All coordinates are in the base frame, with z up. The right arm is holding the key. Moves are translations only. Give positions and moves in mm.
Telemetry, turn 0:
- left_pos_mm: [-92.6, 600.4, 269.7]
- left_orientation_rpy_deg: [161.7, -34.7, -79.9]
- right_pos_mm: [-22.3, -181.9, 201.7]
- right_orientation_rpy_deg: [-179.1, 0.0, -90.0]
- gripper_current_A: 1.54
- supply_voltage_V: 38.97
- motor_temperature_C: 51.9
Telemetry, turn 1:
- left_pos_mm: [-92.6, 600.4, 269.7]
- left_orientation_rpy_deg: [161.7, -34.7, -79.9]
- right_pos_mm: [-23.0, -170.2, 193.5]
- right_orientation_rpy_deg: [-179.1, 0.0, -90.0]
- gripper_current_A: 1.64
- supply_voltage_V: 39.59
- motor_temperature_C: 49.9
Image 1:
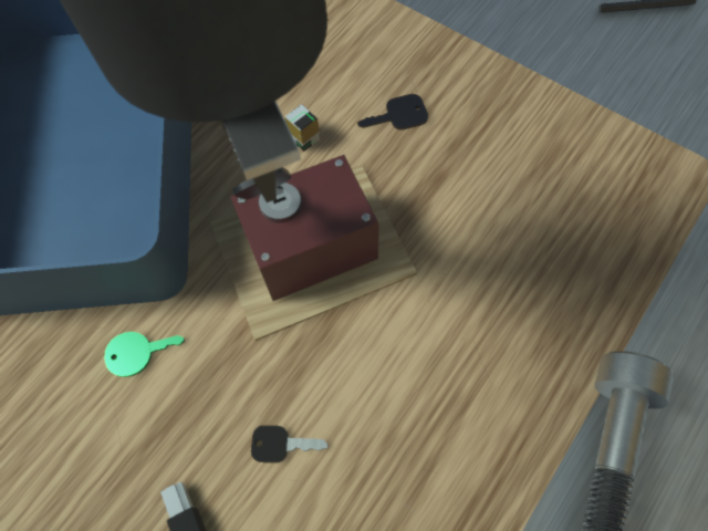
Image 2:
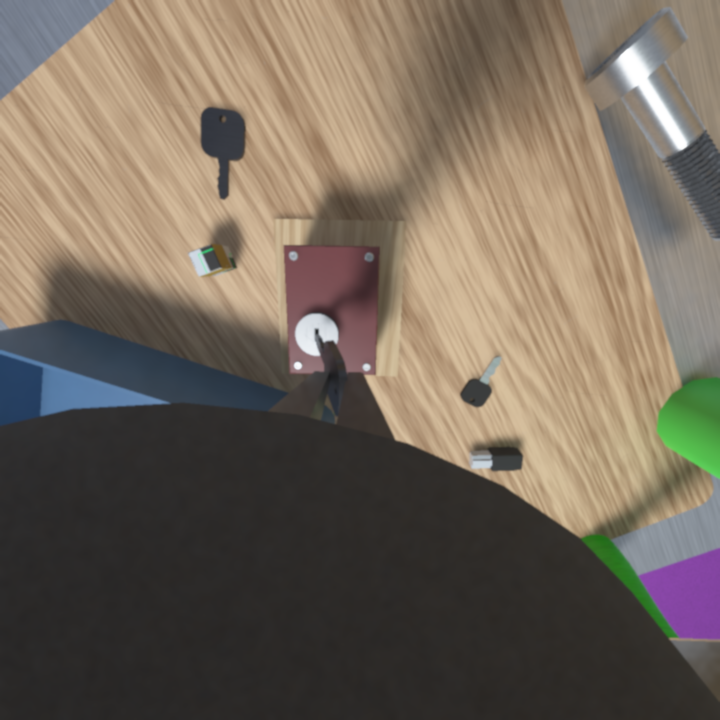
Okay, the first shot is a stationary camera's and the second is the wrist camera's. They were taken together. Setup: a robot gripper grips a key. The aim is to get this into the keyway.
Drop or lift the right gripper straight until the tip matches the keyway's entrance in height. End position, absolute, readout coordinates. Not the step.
[-23.0, -170.2, 182.5]
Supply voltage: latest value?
39.59 V
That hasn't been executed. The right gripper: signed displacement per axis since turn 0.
[-0.7, 11.7, -8.2]
